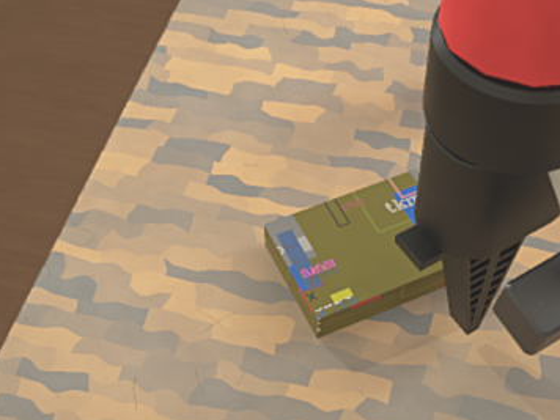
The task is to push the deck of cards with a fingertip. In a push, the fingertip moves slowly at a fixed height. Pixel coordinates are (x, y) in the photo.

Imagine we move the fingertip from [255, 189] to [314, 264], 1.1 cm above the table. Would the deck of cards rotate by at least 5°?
Yes
